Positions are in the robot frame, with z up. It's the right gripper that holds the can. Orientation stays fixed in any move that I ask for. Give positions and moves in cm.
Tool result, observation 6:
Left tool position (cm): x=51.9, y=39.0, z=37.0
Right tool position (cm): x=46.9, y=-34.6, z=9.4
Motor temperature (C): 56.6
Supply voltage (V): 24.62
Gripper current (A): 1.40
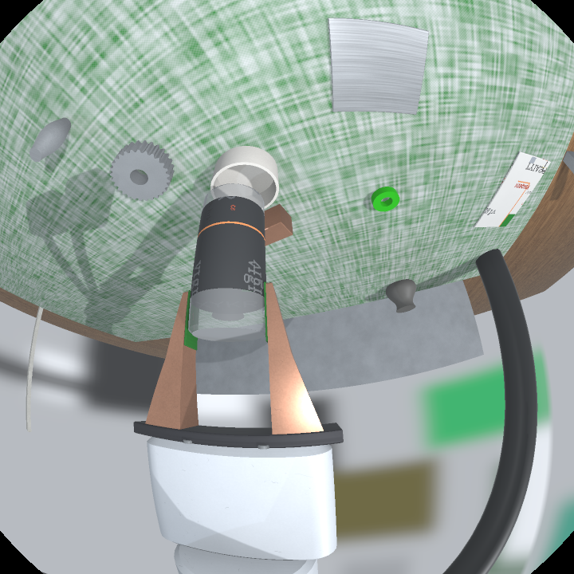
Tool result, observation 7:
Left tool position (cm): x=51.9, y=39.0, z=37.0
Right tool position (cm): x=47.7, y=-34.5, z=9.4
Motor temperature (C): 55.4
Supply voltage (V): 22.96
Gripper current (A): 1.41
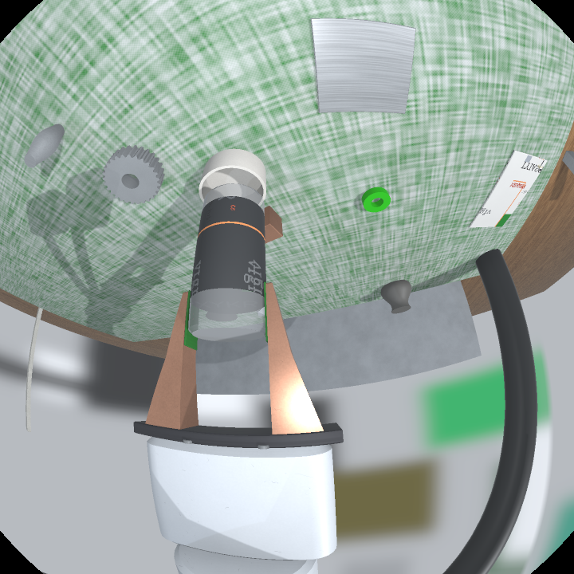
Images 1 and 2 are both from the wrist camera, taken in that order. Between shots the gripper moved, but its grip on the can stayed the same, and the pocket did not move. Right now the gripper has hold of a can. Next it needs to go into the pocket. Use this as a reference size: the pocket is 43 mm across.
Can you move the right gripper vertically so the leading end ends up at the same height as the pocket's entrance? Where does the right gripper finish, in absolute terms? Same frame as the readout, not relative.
x=47.7, y=-34.5, z=8.2

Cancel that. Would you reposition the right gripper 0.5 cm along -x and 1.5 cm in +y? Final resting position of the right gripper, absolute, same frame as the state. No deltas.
x=47.2, y=-33.0, z=9.4
